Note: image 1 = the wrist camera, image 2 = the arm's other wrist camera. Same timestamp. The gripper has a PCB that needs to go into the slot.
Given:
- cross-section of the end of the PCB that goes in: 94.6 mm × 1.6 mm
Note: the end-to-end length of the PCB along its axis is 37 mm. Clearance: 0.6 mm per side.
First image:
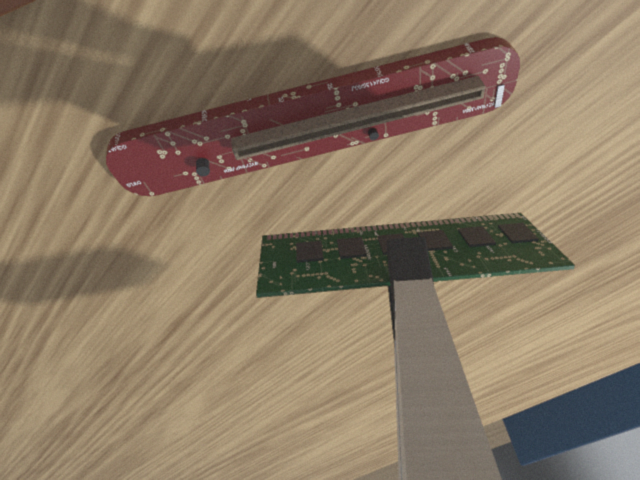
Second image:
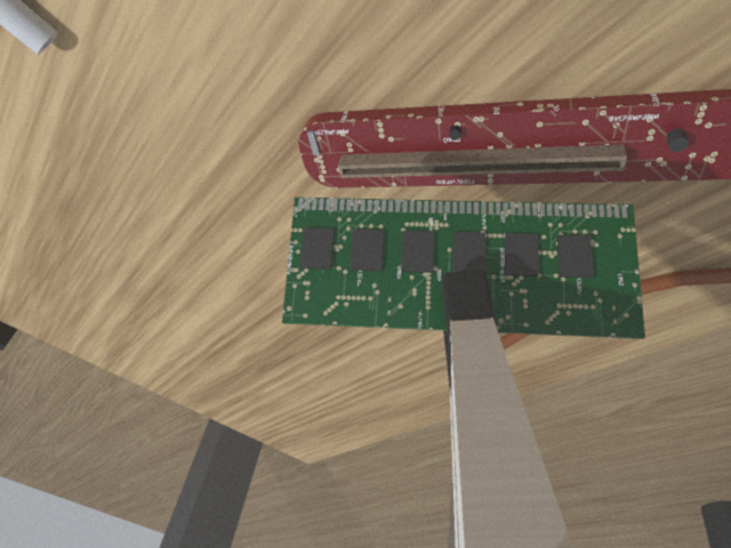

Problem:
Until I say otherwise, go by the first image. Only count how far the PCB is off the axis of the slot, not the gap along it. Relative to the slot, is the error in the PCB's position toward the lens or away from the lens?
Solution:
Away from the lens
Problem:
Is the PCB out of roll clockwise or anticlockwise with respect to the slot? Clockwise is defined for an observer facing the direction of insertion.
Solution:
Clockwise
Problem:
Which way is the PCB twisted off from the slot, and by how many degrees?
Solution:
Clockwise, 8°
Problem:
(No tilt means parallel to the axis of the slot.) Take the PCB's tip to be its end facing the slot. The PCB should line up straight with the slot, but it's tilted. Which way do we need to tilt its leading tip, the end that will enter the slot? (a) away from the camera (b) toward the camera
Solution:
b
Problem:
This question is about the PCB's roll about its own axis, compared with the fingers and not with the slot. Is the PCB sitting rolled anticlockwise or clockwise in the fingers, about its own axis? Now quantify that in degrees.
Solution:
Clockwise, 4°
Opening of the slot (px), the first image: (358,124)
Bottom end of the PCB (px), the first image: (391,225)
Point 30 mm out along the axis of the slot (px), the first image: (377,179)
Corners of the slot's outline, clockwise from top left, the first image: (240,151), (478,91), (477,97), (242,156)
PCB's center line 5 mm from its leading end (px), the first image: (394,231)
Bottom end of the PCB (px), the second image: (459,201)
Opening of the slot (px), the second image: (473,168)
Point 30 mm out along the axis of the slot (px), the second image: (469,227)
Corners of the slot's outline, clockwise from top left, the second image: (345,169), (617,161), (615,167), (347,175)
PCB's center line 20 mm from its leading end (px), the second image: (458,268)
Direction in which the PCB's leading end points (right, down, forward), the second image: [0.06, -0.96, 0.28]
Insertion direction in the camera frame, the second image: [0.17, -0.75, 0.63]
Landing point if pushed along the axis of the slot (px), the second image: (466,125)
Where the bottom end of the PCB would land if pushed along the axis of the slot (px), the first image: (367,155)
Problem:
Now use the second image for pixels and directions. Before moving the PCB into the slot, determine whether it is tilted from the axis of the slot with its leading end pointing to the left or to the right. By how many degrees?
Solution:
Left, 4°
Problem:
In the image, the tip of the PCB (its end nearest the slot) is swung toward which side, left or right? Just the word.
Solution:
left
